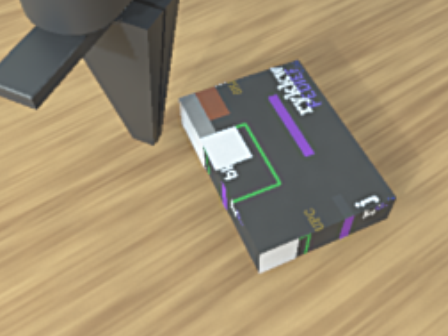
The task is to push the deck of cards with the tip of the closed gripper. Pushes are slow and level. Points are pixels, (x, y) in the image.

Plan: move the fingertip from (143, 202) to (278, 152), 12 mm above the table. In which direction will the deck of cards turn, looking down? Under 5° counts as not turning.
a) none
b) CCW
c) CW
a
